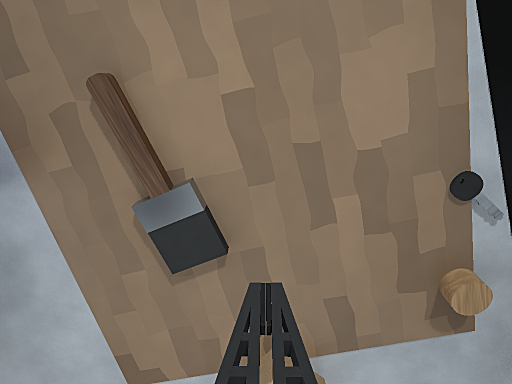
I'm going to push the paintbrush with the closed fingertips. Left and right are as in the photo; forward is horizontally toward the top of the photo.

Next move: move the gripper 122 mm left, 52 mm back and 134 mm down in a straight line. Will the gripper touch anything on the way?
No.
